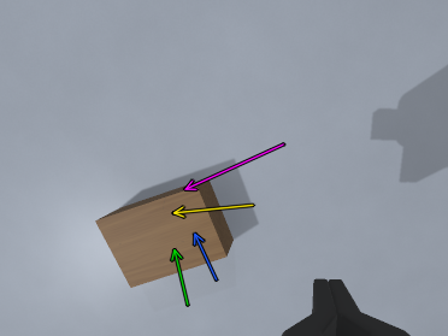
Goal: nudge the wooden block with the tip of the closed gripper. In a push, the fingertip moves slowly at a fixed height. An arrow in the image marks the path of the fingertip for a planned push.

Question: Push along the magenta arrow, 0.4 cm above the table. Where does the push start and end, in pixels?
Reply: From [283, 144] to [185, 189]

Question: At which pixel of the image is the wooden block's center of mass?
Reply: [170, 231]

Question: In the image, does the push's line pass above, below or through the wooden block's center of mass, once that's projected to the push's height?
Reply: Above it

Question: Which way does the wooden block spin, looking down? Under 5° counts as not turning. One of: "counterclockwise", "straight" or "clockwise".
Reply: counterclockwise
